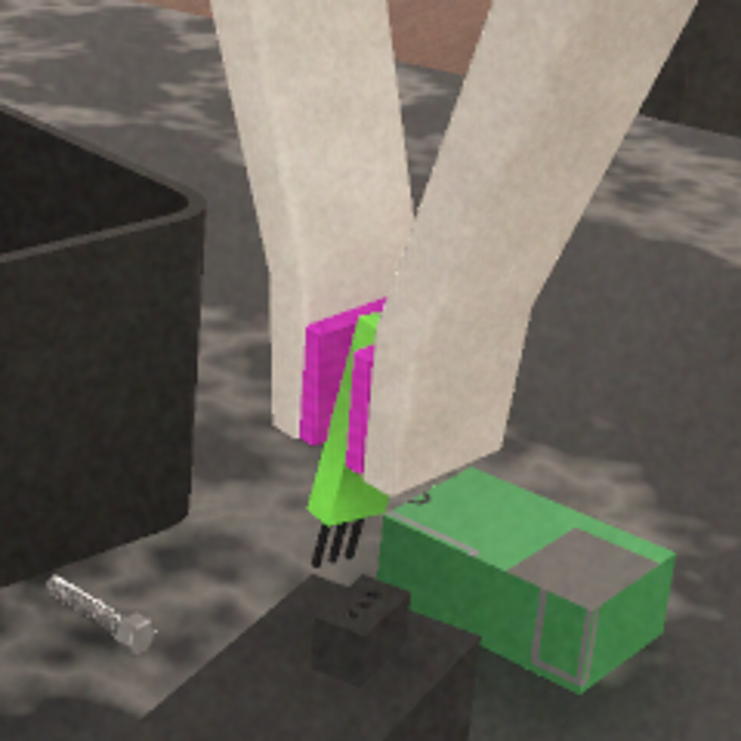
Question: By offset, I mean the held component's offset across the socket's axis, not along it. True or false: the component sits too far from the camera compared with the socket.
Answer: True
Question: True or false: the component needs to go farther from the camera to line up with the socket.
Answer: False
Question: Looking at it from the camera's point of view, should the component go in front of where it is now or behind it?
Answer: front
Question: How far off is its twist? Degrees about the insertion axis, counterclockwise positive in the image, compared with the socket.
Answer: -20
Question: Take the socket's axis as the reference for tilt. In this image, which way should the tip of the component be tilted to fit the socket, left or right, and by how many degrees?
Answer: Right, 9 degrees
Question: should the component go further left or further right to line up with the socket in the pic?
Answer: further right
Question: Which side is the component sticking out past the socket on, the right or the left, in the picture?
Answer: left
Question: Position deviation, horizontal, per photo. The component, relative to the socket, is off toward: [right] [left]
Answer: Left
